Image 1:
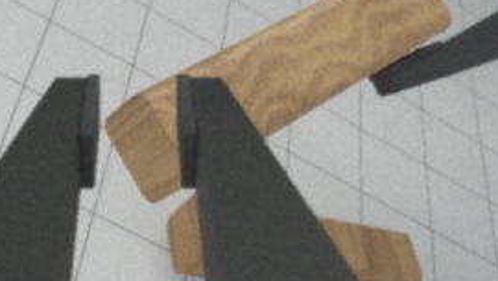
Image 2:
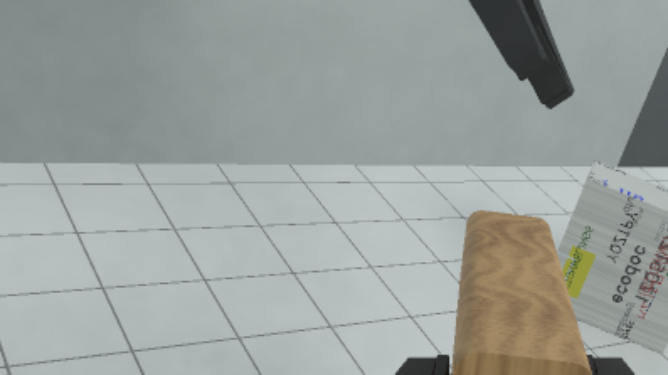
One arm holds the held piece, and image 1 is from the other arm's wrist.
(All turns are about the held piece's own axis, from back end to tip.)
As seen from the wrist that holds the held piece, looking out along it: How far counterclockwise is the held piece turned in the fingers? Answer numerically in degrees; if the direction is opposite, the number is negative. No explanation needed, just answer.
-8

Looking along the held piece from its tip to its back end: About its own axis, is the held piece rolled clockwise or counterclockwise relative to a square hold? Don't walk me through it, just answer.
Counterclockwise

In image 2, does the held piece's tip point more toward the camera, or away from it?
Away
